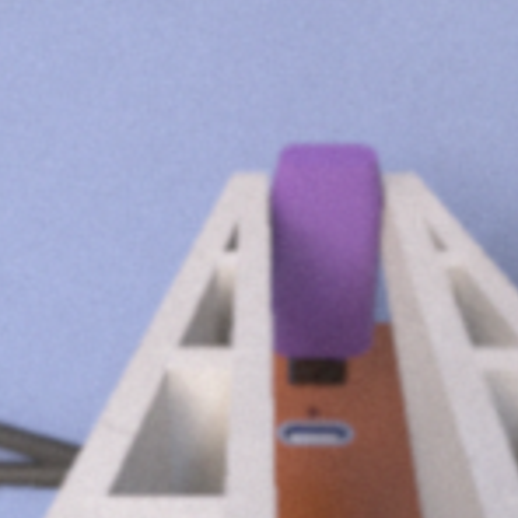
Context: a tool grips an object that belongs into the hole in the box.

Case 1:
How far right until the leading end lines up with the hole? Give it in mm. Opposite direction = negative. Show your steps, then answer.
Leading end at [316, 381], hole at [314, 433]
Gap along the axis ≈ 9.1 mm
Pushed straight in, it lands at [314, 433]
Its miss has a component of 0.0 px right
Scale that way ≈ 7.13 px/mm
Offset = 0.0 / 7.13 = 0.0 mm
=> 0.0

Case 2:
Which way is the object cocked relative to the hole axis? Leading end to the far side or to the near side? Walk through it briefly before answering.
If it were straight, the object would be seen about 52° from end-on
It's seen about 47° from end-on
Its tail end leans 52 - 47 = 5° to the near side, so its leading end points to the far side
=> Far side

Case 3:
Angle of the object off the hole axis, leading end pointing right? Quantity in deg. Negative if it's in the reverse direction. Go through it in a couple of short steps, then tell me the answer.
Leading end at [316, 381]
30 mm back along its center line: [326, 201]
If it were straight, that would be at [323, 188]
The difference has a component of 3.1 px right
At about 8.15 px/mm, that's 3.1 / 8.15 = 0.4 mm
Its tail end leans asin(0.4 / 30) = 1° that way, so its leading end points left
=> -1
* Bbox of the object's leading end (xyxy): [286, 375, 346, 388]
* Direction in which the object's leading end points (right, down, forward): [-0.01, 0.81, 0.59]
